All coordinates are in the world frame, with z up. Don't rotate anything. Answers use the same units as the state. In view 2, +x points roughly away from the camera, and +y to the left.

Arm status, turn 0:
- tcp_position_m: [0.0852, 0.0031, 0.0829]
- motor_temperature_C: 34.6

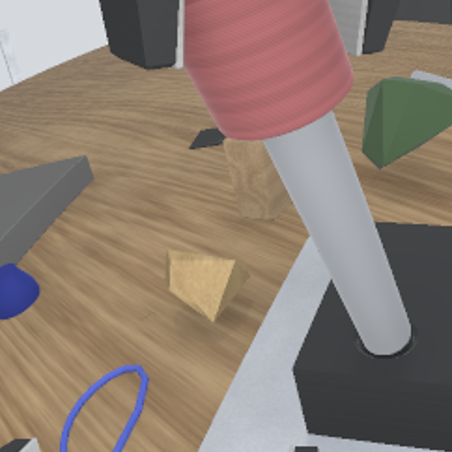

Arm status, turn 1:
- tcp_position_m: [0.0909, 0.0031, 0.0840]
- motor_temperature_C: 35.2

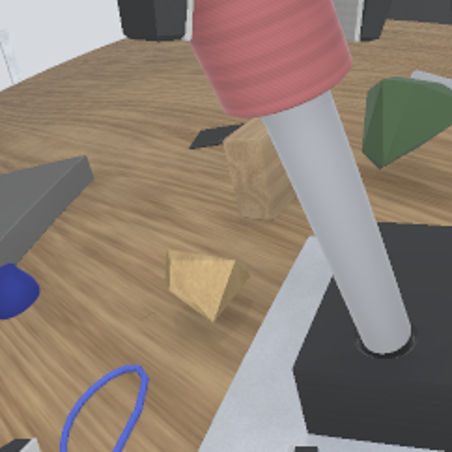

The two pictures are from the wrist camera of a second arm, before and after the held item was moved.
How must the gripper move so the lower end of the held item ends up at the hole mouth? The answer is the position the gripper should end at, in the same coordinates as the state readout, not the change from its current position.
[0.0952, 0.0035, 0.0807]

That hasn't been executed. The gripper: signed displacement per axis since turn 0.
[0.0057, 0.0000, 0.0011]
